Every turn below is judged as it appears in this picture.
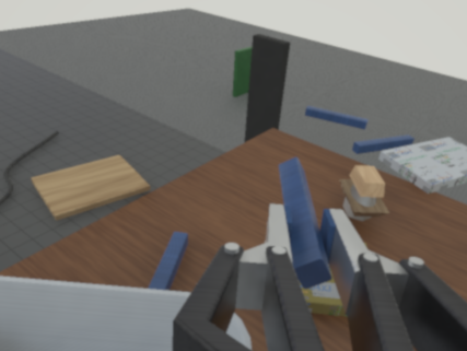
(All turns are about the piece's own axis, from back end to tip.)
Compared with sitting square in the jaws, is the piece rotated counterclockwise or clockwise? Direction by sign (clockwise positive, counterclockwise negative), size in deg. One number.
-31.8

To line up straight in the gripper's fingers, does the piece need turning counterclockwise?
No
